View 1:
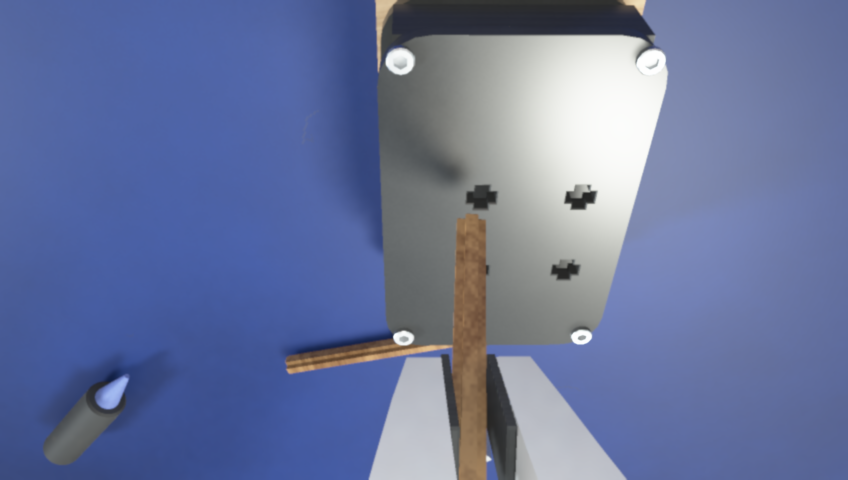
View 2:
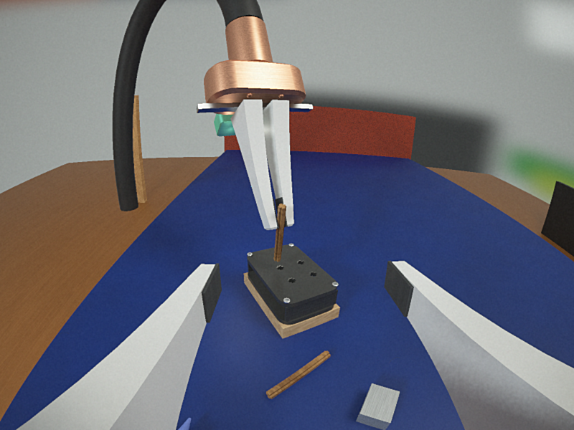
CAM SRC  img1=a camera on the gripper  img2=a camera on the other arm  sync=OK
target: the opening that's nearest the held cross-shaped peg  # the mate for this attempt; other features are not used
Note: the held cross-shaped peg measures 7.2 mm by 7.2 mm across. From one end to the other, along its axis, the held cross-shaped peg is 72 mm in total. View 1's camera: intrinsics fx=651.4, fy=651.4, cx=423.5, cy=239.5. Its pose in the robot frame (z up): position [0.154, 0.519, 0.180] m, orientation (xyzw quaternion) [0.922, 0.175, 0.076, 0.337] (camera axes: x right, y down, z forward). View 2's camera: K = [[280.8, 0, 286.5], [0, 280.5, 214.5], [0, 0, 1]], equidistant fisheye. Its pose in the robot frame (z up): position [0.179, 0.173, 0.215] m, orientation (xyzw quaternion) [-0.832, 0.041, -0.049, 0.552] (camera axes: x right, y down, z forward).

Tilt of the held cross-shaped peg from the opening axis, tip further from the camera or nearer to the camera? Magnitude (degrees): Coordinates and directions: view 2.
14° further
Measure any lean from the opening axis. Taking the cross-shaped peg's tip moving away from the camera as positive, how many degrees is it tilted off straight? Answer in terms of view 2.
14°
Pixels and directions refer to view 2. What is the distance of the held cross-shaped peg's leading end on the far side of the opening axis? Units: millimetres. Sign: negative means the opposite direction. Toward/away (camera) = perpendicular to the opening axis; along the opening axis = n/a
-0.9
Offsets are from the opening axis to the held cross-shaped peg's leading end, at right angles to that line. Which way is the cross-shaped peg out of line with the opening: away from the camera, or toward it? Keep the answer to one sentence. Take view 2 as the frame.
It is out of line toward the camera.
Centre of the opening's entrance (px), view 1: (481, 197)
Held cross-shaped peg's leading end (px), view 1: (471, 221)
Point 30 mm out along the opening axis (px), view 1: (493, 276)
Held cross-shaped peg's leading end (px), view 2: (277, 259)
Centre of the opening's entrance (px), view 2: (280, 267)
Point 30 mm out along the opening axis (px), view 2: (281, 244)
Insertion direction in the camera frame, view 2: [-0.04, 0.92, 0.39]
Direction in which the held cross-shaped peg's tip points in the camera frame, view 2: [-0.09, 0.79, 0.60]
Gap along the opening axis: 11.0 mm
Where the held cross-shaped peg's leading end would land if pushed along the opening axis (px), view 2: (277, 268)
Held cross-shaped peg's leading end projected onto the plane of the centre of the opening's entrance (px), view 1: (468, 195)
